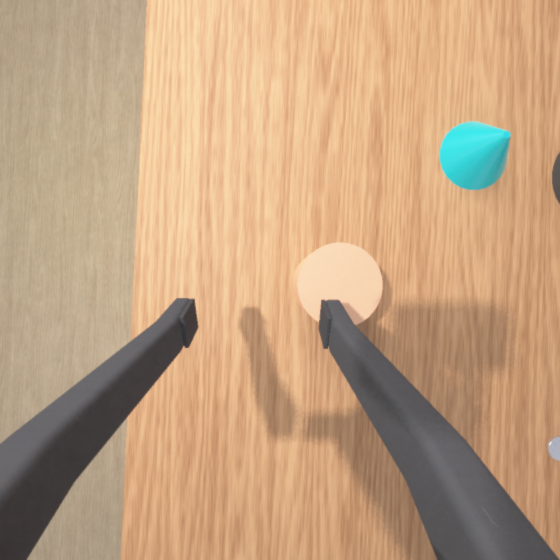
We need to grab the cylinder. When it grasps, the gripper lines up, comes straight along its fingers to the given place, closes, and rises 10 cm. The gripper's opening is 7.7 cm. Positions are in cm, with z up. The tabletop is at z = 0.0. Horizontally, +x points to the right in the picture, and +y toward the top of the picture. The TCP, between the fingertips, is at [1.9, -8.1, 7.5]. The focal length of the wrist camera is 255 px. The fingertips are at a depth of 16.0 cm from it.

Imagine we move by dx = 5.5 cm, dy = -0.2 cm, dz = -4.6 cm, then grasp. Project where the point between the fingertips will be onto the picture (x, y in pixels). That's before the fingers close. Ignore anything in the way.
[329, 308]

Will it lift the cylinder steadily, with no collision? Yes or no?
Yes

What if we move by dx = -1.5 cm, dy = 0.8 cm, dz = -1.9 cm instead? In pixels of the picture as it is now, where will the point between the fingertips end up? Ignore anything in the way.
[239, 298]

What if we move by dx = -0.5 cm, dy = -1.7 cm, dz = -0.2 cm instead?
[251, 339]
